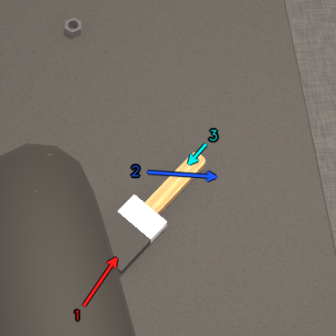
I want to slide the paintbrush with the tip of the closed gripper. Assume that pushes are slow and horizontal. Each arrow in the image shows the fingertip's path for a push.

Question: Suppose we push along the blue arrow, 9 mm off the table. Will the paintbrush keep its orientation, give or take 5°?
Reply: No.
